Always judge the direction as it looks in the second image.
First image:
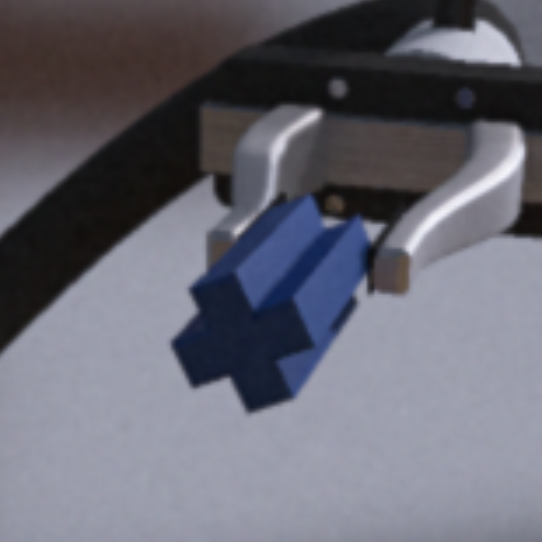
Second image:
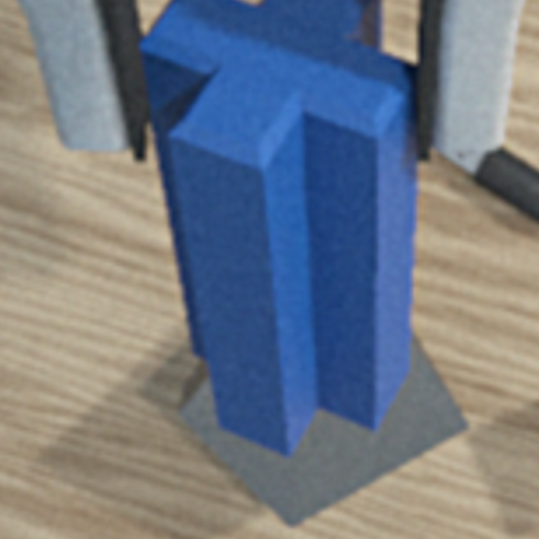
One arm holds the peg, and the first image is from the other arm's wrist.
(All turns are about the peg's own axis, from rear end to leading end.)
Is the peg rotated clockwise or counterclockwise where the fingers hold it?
Clockwise
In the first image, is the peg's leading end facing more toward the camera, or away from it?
Toward
